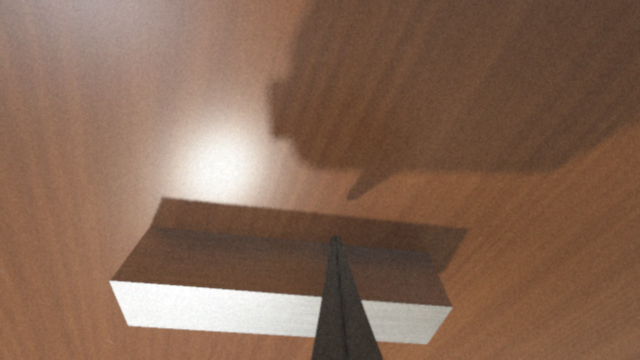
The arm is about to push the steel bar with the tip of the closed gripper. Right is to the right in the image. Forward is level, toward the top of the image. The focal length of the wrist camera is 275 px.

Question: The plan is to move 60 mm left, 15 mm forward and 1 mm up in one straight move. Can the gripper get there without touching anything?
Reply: Yes.

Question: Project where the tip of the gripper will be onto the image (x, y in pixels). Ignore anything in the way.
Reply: [186, 215]

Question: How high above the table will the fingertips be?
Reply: 18 mm
